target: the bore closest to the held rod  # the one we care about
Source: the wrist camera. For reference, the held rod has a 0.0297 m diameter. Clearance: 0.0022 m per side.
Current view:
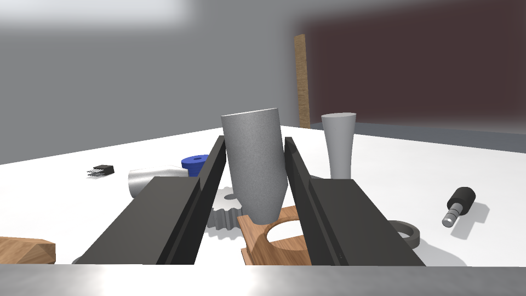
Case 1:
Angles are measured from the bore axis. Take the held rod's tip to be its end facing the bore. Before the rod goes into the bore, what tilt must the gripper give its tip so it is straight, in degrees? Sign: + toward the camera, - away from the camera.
-4°
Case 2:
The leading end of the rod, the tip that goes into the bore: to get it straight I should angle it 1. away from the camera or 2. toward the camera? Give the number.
1
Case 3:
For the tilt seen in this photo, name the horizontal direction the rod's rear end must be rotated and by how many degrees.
Right, 3°
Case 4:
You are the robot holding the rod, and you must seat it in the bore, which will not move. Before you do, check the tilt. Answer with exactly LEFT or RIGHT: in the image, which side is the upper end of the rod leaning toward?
LEFT
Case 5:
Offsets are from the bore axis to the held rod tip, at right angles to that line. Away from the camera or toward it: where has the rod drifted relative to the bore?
Away from it
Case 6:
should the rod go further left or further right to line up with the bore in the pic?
further right
